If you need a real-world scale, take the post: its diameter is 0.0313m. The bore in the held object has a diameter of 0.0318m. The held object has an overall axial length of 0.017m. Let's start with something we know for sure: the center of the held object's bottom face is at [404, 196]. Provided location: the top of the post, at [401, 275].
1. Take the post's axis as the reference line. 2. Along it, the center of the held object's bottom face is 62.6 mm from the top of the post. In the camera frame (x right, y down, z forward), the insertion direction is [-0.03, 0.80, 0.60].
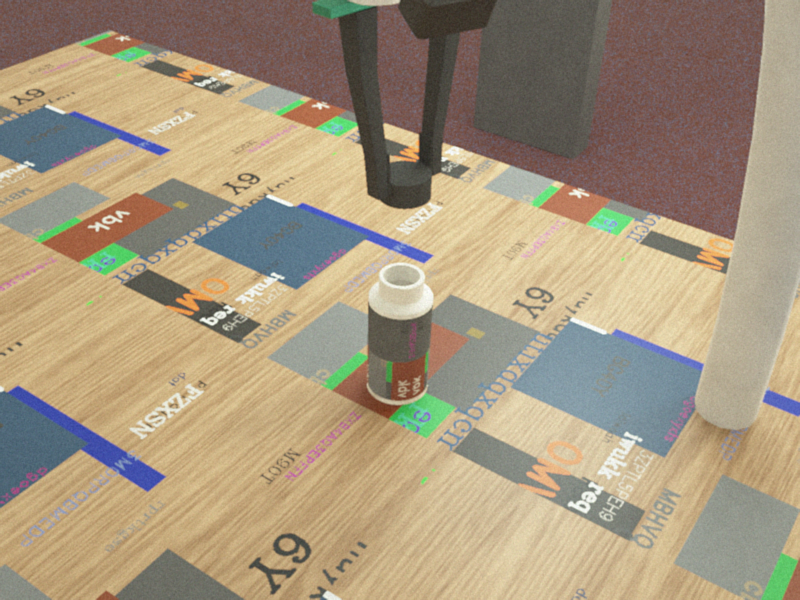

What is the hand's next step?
It's lined up and straight, so guide it straight on.

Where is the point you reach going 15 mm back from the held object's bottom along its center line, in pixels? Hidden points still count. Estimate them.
[404, 175]

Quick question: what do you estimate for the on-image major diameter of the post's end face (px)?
44 px

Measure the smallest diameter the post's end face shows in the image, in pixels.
25 px

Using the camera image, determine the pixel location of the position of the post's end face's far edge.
[402, 263]

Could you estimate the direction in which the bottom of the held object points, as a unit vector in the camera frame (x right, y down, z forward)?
[-0.01, 0.81, 0.59]

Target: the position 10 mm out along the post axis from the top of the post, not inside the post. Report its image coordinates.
[402, 263]

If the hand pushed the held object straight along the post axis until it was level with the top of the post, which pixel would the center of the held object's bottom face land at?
[401, 275]

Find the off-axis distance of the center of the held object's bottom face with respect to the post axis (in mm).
0.2 mm
